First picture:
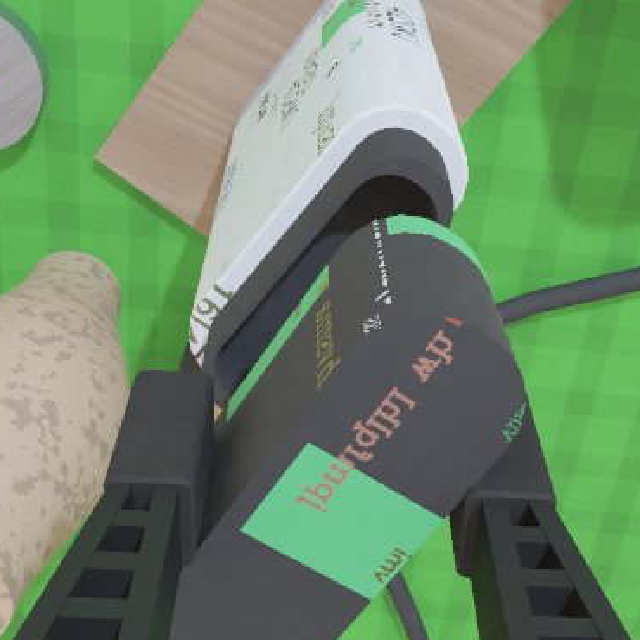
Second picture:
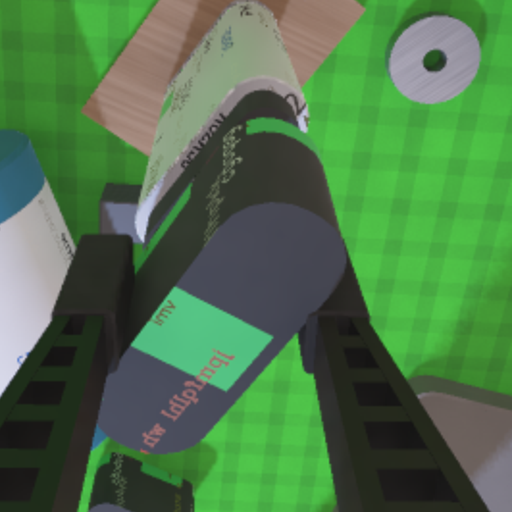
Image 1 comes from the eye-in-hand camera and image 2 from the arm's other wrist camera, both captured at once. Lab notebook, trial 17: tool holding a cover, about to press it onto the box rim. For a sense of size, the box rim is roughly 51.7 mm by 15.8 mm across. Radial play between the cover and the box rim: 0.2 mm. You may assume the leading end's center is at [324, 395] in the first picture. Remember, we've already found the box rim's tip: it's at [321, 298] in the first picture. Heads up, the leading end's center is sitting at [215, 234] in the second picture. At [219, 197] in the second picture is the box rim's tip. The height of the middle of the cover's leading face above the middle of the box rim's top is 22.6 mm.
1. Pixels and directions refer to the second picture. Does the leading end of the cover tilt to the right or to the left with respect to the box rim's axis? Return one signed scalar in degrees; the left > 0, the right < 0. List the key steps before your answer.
Leading end at [215, 234]
30 mm back along its center line: [211, 340]
If it were straight, that would be at [214, 331]
The difference has a component of 3.6 px to the left
At about 6.25 px/mm, that's 3.6 / 6.25 = 0.6 mm
Its back end leans asin(0.6 / 30) = 1° that way, so its leading end points to the right
Final answer: -1
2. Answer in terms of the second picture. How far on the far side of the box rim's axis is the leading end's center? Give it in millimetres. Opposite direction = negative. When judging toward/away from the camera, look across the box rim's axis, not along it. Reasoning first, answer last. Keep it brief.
The second picture: leading end at [215, 234], box rim at [219, 197]
The first picture: leading end at [324, 395], box rim at [321, 298]
Let g be the gap along the axis, d the offset away from the second picture's camera, and s the offset to the right in the second picture
s ≈ -0.8 mm
In the second picture it looks 7.4 mm out along the axis: 0.46 g + 0.89 d = 7.4
In the first picture it looks 13.2 mm out along the axis: 0.45 g - 0.89 d - 0.02 s = 13.2
Solving: g = 22.6 mm, d = -3.4 mm
Final answer: -3.4
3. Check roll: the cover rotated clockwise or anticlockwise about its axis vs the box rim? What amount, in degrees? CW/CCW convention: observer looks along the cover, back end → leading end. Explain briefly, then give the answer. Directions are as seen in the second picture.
Across its leading end, its midline runs from [171, 210] to [258, 257]
Matched to the box rim, that would run from [173, 207] to [256, 259]
So it's rolled about 4° anticlockwise
Final answer: Anticlockwise, 4°
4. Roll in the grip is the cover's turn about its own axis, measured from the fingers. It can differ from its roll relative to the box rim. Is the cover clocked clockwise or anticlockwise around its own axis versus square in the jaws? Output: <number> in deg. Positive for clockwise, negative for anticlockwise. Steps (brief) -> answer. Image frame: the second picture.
Across its leading end, its midline runs from [171, 210] to [258, 257]
Square in the fingers, that would run from [164, 233] to [267, 235]
So it's rolled about 31° clockwise
Final answer: 31
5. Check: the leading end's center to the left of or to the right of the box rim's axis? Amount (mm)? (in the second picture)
Left, 0.8 mm
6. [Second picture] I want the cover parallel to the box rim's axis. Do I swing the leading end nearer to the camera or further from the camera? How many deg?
Further, 3°
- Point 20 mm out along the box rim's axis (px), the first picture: [319, 364]
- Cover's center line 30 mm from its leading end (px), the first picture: [328, 522]
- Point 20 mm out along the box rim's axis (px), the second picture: [219, 242]
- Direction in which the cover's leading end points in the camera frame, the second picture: [0.01, -0.42, 0.91]
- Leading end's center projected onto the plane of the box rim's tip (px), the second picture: [216, 184]
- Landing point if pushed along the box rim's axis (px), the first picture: [325, 318]
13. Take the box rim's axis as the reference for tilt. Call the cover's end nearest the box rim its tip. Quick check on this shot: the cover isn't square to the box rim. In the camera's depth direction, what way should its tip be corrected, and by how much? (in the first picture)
Toward the camera, 3°
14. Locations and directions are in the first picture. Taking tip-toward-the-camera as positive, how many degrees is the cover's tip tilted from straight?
-3 degrees
